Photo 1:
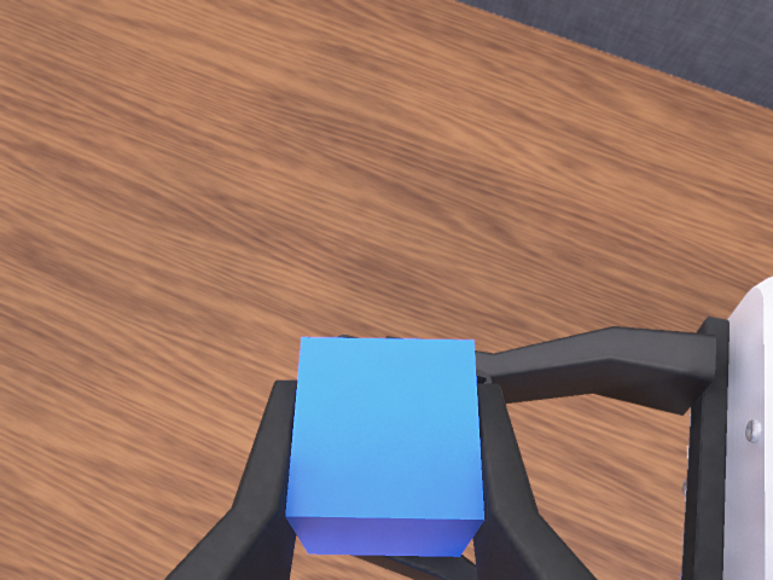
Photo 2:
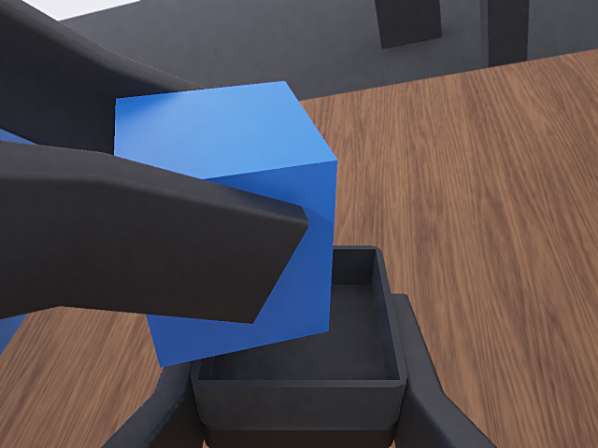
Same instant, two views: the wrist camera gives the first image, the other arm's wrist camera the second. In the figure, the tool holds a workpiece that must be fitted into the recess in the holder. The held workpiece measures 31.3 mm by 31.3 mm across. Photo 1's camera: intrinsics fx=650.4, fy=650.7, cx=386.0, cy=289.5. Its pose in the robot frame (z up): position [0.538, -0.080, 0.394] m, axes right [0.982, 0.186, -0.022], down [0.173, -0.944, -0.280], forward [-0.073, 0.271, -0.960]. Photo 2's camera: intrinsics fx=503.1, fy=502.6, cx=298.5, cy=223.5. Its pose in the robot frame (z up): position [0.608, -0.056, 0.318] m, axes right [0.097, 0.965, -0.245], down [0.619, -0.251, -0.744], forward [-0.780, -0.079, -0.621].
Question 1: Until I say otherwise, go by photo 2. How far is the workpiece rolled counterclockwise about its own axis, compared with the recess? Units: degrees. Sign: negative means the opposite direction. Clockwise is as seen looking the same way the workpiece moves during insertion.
15
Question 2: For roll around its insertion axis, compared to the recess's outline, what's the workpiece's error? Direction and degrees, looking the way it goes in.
Counterclockwise 15°
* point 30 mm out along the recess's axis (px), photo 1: x=393, y=379
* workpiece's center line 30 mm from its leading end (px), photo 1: x=386, y=435
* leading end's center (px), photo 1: x=385, y=478
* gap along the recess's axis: 7.1 mm
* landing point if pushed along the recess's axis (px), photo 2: x=235, y=314
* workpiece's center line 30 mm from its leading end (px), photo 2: x=219, y=165
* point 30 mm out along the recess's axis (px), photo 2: x=299, y=191
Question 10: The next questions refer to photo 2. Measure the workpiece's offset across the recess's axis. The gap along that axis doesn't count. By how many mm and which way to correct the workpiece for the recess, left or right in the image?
13.8 mm right
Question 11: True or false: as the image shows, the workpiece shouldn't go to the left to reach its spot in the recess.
True
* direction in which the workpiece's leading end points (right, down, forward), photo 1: [-0.01, 0.51, 0.86]
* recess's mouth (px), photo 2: x=299, y=305
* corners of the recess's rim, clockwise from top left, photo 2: x=222, y=249, x=375, y=249, x=400, y=379, x=197, y=379
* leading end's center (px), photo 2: x=233, y=290
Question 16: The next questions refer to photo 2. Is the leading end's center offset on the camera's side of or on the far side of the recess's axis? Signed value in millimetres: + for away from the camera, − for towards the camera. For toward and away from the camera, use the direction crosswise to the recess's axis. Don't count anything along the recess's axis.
-1.2
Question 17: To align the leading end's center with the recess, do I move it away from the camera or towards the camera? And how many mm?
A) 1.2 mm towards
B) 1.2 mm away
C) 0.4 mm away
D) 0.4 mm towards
B
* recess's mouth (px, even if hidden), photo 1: x=391, y=428
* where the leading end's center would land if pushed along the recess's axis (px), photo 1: x=385, y=487
